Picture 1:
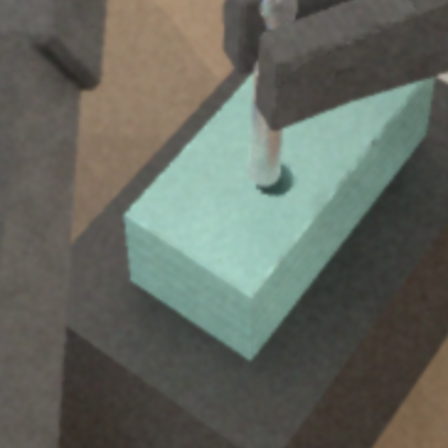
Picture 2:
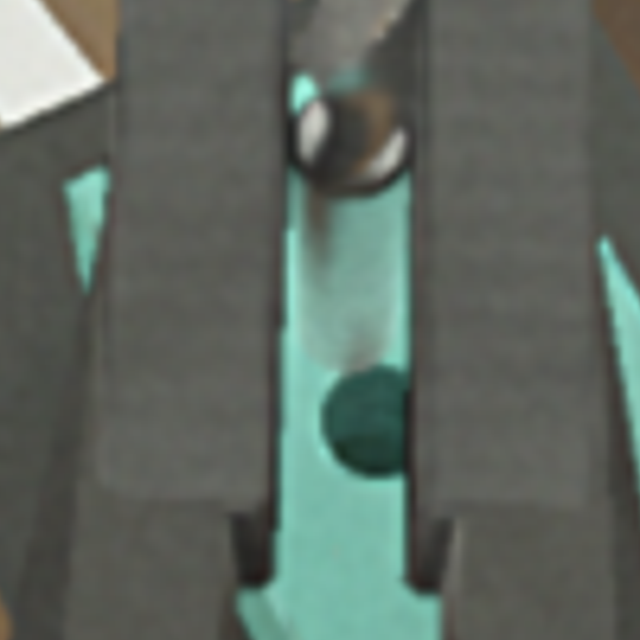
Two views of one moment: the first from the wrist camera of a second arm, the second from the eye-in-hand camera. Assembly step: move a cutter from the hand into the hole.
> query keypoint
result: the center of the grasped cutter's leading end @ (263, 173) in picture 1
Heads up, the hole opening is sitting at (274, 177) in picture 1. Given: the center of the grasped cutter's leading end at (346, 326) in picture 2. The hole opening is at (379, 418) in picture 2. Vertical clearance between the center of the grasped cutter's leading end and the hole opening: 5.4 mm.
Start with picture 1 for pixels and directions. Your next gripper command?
Swing the cutter's rear end 2° left, pivoting on its bottom. Shift the cutter 2 mm right and 3 mm farther from the camera. Then push it straight in.
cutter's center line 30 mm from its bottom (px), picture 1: (274, 43)
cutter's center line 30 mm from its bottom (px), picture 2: (351, 89)
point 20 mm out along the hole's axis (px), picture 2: (406, 289)
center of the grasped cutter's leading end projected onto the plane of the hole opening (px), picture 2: (341, 360)
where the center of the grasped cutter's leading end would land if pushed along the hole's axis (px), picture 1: (263, 195)
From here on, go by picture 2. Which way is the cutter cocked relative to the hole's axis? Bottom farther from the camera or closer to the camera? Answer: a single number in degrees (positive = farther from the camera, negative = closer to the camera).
2
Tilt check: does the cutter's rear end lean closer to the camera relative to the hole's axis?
yes
